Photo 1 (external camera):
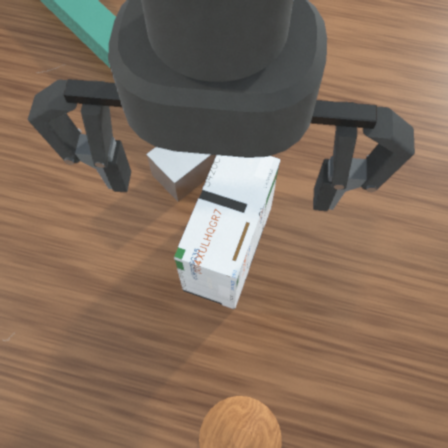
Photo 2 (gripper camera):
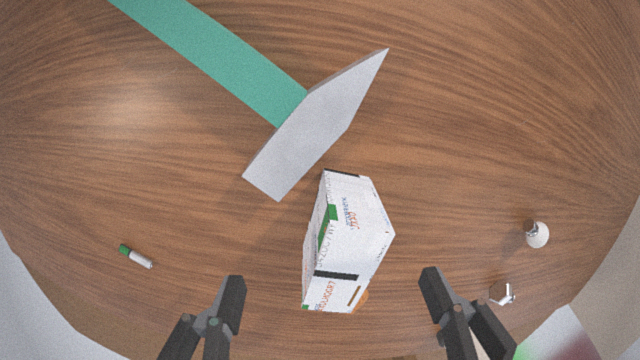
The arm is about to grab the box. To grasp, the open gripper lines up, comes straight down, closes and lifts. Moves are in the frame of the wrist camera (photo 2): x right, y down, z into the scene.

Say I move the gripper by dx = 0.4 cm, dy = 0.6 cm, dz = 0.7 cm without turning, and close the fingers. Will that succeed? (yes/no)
no

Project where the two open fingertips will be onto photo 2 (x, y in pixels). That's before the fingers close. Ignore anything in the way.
(256, 287) and (421, 279)

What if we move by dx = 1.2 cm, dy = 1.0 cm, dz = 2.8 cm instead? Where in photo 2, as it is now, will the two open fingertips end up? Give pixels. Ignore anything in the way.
(276, 280) and (419, 271)

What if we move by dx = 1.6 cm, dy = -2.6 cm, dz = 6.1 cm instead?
(287, 219) and (411, 215)
